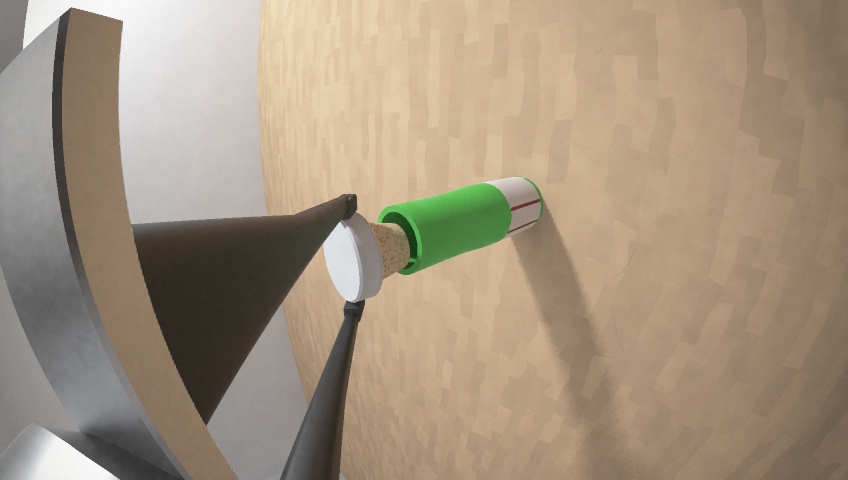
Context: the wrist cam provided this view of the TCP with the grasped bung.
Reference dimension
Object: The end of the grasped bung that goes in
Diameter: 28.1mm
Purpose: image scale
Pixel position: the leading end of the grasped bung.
x=396, y=245
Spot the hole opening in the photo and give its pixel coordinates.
x=397, y=240
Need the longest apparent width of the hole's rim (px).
59
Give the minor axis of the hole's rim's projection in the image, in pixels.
34
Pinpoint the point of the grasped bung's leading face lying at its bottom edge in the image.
x=402, y=268
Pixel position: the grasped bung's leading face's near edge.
x=408, y=242
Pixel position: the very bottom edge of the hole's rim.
x=406, y=269
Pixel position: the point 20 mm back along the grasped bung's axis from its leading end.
x=359, y=255
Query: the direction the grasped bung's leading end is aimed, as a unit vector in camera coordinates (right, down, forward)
[0.79, -0.19, 0.58]
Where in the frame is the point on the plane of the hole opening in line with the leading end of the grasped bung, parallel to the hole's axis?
x=398, y=245
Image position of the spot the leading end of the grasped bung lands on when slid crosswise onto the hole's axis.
x=395, y=241
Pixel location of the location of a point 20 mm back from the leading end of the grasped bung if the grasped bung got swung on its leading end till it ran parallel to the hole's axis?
x=361, y=257
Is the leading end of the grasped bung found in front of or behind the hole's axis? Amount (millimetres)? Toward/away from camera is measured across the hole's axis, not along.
0.6 mm behind
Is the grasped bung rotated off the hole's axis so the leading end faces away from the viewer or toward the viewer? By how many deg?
4 degrees toward
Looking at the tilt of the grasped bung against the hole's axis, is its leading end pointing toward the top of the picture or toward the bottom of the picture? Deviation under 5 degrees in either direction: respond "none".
none
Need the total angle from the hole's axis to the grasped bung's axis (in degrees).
5
